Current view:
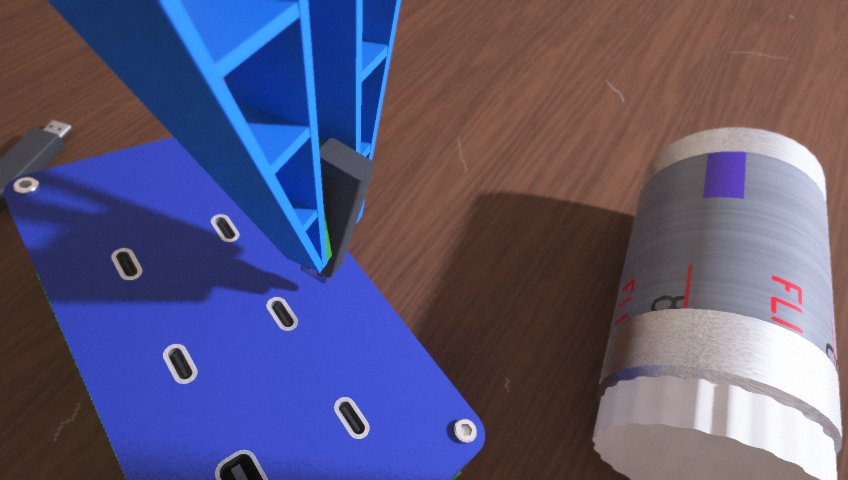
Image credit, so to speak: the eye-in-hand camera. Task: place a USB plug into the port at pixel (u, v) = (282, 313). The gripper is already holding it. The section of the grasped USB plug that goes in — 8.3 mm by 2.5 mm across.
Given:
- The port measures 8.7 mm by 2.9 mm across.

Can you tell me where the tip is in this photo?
[314, 274]

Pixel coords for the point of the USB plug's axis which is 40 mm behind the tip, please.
[342, 171]

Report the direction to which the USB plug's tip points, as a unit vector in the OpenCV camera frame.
[-0.30, 0.57, 0.76]

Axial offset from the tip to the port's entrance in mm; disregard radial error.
6 mm

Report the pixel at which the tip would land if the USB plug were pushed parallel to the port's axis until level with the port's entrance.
[313, 288]

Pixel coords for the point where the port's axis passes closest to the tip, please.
[282, 300]

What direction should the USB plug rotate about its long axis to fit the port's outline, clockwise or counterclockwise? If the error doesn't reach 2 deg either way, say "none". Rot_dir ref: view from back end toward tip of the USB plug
clockwise

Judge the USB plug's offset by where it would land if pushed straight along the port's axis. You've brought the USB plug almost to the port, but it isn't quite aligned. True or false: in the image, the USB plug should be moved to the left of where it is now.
True

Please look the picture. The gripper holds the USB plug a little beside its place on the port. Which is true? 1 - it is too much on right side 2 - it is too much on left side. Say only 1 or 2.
1

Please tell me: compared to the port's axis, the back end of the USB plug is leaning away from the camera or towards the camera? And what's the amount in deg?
towards, 3.3 deg

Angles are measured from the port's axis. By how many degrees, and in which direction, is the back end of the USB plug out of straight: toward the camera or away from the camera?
3.3°, toward the camera

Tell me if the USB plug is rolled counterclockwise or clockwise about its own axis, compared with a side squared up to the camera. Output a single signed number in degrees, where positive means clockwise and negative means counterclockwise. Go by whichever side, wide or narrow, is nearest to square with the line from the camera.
19.9

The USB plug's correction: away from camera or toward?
Toward the camera.

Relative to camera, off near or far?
Far

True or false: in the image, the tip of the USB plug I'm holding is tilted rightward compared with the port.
False

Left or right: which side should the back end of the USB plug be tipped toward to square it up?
Left
